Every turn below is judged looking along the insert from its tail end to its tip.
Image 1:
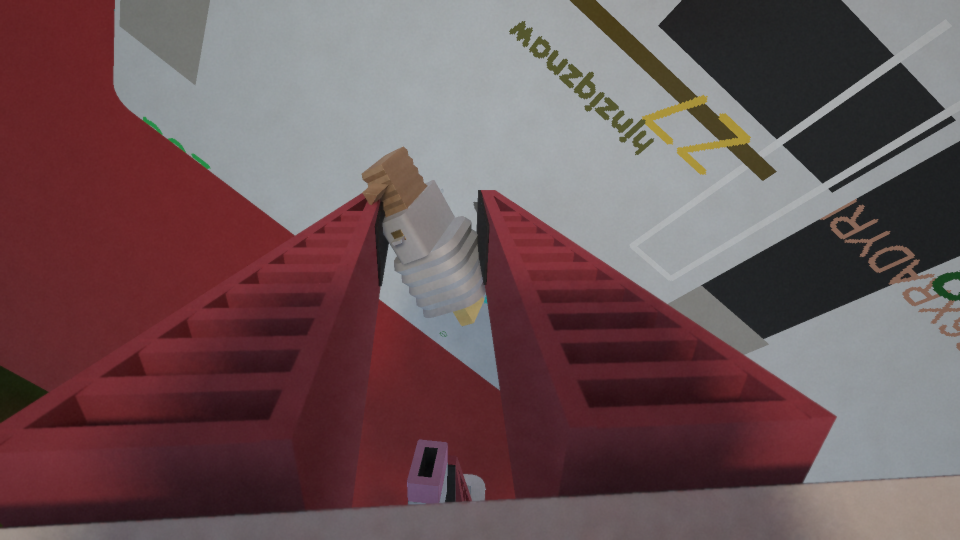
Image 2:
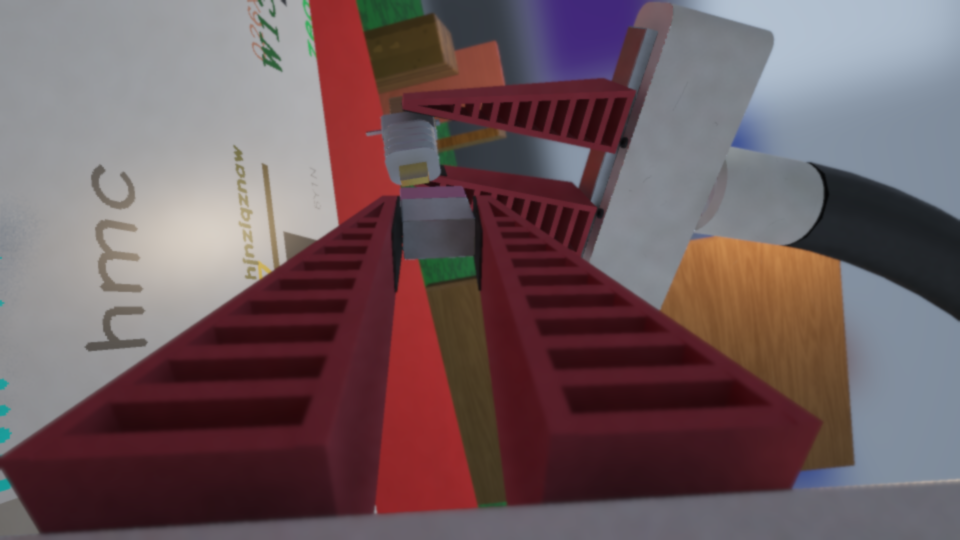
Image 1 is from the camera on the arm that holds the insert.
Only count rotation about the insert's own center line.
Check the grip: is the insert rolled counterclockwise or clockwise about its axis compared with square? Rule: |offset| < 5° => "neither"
clockwise
